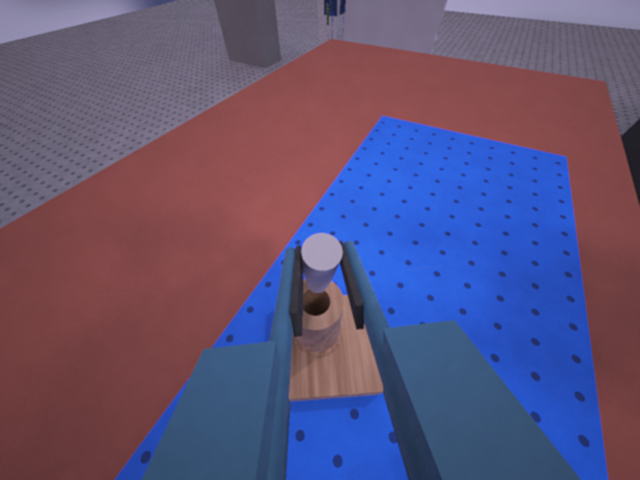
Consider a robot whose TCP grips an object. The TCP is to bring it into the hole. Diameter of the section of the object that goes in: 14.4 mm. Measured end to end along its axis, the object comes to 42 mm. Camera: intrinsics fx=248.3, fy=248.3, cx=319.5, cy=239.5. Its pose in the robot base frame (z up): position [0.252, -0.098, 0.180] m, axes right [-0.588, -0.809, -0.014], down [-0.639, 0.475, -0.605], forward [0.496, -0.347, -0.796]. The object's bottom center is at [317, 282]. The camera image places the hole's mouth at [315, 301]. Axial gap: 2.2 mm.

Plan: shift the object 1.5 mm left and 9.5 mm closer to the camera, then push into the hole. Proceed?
No. Swing the object's back end 3° left and 12° farther from the camera, pivoting on its bottom. Then make that move, and push it straight in.
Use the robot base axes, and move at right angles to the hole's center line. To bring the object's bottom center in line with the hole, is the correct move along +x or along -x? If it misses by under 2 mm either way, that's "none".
-x
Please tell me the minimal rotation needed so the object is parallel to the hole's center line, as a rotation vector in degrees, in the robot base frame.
[4, 11, 0]
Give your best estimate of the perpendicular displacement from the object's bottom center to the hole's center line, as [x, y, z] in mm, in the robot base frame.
[-7.2, 6.4, 0.0]
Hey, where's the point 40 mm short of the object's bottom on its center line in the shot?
[321, 253]
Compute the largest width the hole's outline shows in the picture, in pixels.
29 px
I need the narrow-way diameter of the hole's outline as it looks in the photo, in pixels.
28 px
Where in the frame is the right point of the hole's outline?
[330, 300]
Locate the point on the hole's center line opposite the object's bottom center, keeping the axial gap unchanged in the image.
[315, 299]
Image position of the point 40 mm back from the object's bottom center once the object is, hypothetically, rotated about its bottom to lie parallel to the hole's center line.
[315, 235]
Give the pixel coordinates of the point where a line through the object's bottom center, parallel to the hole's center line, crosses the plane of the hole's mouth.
[317, 284]
